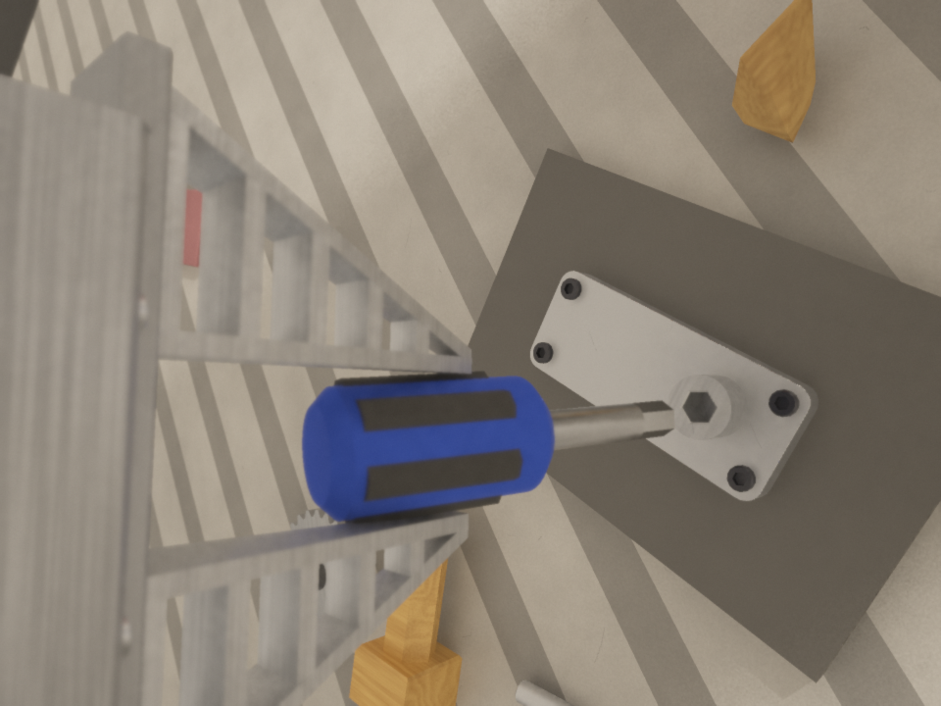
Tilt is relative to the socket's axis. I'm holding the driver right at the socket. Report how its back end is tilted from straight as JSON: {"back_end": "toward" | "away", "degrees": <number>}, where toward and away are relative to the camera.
{"back_end": "away", "degrees": 20}
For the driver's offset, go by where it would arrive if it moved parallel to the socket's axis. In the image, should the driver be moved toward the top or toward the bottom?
Top
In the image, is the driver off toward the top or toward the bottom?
Bottom
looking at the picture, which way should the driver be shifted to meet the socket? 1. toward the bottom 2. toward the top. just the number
2
